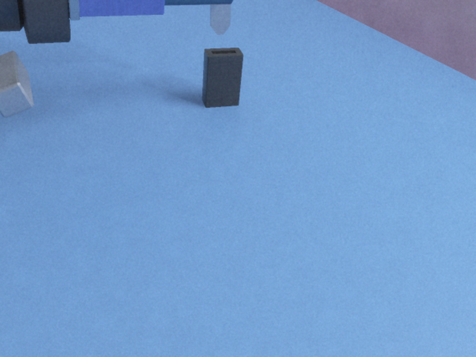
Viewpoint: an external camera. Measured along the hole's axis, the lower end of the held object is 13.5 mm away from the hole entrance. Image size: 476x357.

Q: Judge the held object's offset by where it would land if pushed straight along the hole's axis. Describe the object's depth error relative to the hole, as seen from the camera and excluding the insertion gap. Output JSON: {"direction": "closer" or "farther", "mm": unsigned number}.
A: {"direction": "farther", "mm": 4.4}
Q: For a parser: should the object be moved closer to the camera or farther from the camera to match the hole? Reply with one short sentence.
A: It should be moved closer to the camera.
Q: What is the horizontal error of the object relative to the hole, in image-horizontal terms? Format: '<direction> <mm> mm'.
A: left 3.8 mm
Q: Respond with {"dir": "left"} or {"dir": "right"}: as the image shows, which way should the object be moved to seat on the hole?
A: {"dir": "right"}
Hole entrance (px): (223, 52)
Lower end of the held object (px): (220, 34)
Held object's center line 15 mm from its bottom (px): (220, 17)
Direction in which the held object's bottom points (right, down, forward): [-0.03, 0.78, 0.63]
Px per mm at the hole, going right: 1.2
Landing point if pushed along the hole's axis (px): (219, 49)
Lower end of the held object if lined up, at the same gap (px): (224, 36)
